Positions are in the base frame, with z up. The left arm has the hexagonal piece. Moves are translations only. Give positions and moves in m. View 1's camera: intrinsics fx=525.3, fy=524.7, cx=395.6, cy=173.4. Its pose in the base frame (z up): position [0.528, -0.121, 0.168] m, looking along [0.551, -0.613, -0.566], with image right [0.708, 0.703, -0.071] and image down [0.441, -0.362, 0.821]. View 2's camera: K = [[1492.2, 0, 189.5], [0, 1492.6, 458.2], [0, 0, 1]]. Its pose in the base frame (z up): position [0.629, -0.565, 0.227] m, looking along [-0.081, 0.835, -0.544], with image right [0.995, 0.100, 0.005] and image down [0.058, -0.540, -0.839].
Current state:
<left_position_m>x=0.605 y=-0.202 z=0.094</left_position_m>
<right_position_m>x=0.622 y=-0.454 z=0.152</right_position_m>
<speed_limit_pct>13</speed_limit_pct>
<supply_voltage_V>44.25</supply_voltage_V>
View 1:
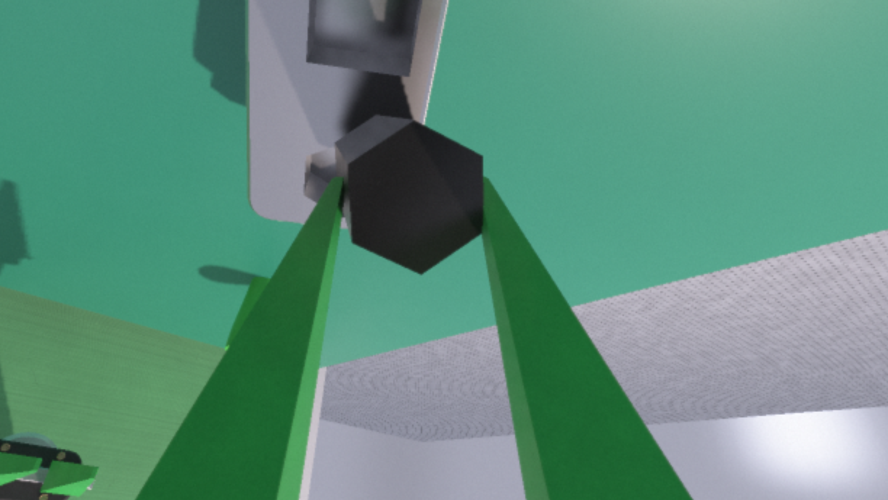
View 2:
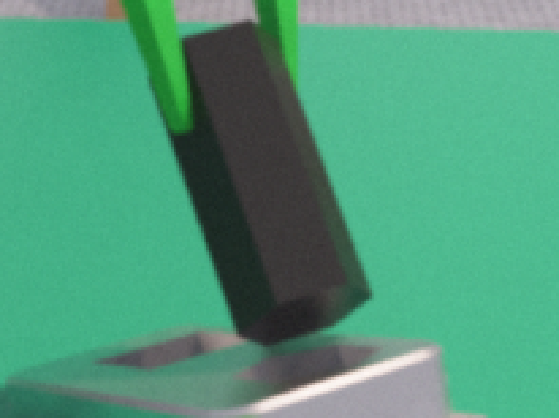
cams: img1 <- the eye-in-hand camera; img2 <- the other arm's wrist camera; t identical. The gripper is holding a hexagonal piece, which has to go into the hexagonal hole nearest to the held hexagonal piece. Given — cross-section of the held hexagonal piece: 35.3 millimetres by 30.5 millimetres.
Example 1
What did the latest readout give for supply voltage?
44.25 V
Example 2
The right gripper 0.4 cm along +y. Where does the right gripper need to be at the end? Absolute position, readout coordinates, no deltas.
x=0.622 y=-0.450 z=0.152
